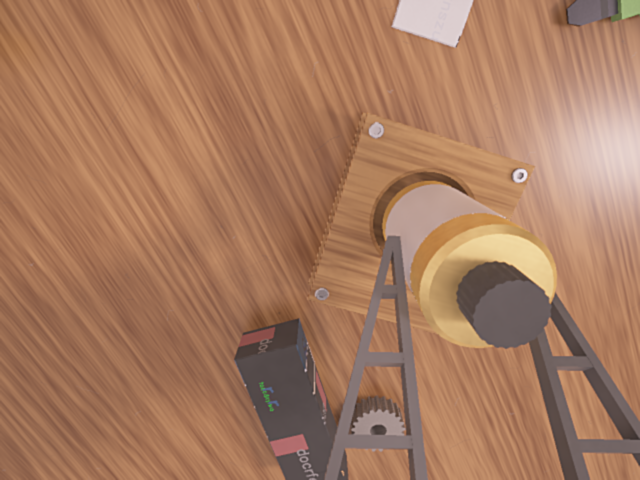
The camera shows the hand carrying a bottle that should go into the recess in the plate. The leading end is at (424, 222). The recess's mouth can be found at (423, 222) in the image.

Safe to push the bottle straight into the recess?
Yes. It's lined up and straight, so push it straight in.

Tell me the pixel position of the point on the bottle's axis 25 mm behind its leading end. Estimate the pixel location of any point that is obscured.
(441, 240)

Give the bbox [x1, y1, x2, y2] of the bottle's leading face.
[386, 185, 462, 257]

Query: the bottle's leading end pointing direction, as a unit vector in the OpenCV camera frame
[0.00, -0.32, 0.95]

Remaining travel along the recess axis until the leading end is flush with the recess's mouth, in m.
0.0011 m

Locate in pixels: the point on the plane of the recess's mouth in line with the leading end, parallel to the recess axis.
(423, 221)

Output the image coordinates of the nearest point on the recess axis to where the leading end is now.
(424, 223)
